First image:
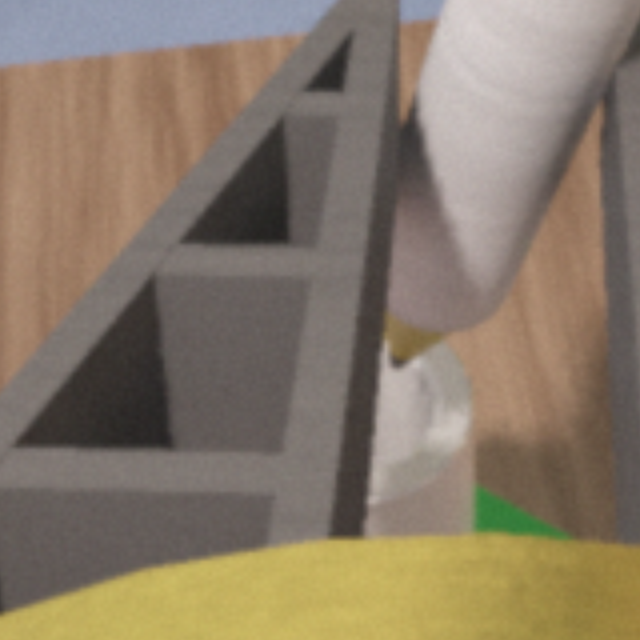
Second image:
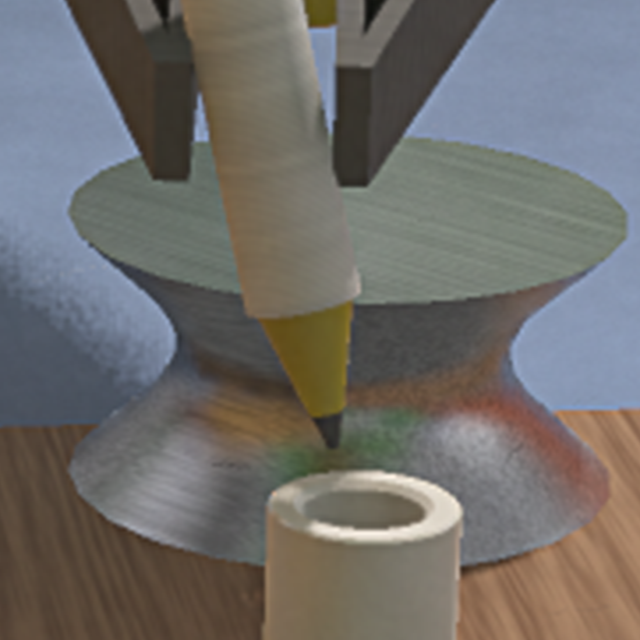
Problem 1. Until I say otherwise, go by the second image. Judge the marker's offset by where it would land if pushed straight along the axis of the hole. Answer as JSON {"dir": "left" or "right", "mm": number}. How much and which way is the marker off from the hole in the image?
{"dir": "left", "mm": 4}
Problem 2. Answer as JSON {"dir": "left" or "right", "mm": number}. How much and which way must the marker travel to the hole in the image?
{"dir": "right", "mm": 4}
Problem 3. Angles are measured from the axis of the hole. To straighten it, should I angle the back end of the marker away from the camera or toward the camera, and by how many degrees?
Toward the camera, 6 degrees
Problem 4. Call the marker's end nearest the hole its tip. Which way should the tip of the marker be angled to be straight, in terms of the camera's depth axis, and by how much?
Away from the camera, 6°
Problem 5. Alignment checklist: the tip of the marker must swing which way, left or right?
left
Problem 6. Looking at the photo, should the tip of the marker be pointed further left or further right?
It should be pointed further left.
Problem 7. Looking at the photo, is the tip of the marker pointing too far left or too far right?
It's pointing too far right.
